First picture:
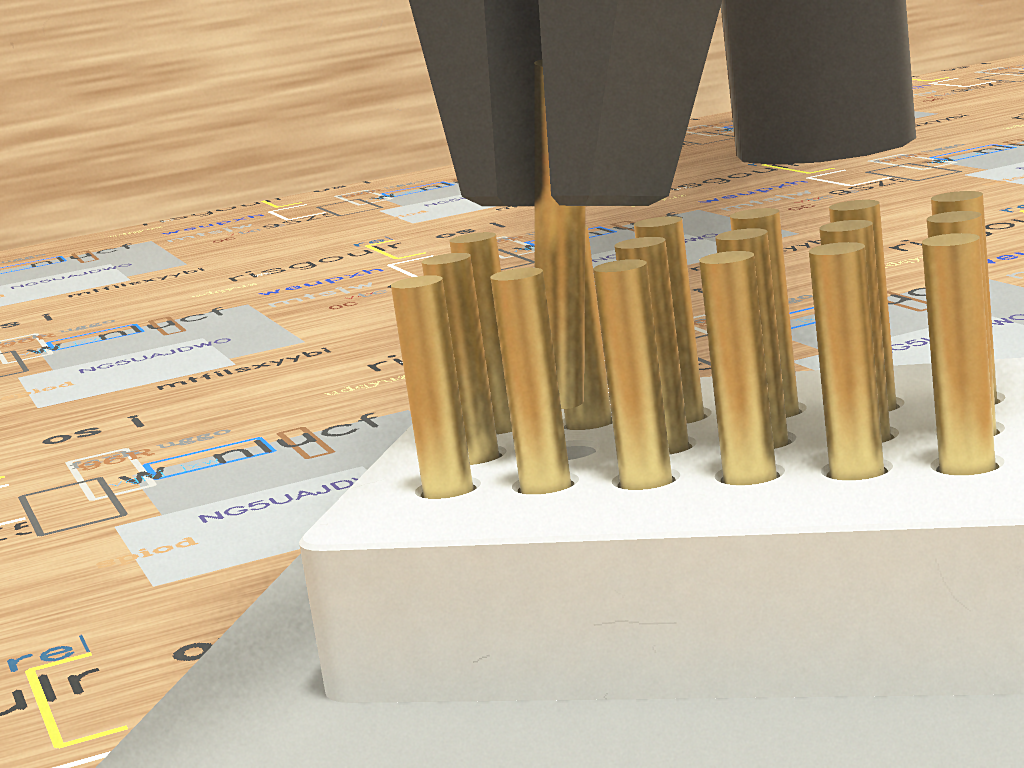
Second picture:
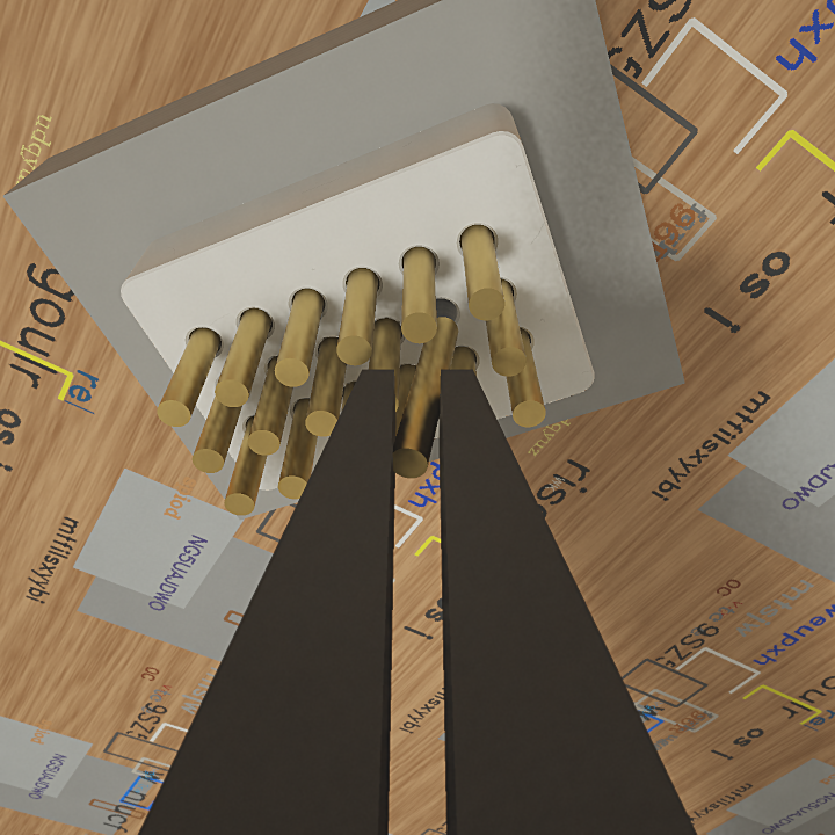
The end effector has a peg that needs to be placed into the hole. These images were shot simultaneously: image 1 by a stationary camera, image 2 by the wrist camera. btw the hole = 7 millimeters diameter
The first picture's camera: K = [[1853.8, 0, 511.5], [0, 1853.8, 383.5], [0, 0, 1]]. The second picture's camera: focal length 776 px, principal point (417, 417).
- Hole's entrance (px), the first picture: (568, 450)
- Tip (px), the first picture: (559, 400)
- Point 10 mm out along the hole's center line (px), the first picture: (558, 374)
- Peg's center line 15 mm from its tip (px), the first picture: (559, 286)
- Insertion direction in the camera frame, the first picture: [0.13, 0.96, 0.26]
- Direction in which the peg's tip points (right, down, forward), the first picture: [0.01, 0.94, 0.35]
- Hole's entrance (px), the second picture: (440, 314)
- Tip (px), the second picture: (443, 330)
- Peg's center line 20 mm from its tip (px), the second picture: (429, 384)
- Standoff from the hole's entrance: 6.6 mm
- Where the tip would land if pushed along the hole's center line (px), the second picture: (442, 314)
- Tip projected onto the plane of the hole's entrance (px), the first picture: (566, 449)
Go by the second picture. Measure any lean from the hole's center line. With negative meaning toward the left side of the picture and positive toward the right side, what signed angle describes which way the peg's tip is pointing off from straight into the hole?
+9.0°
